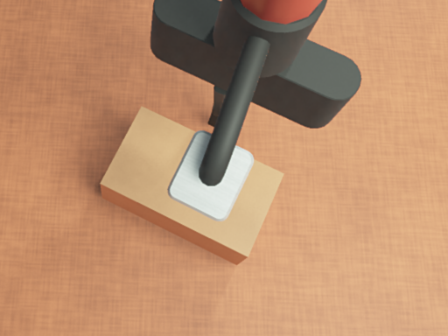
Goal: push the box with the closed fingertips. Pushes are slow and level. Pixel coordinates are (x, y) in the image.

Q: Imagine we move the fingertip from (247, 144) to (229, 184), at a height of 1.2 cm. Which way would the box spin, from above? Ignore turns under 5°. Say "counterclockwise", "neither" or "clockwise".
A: clockwise
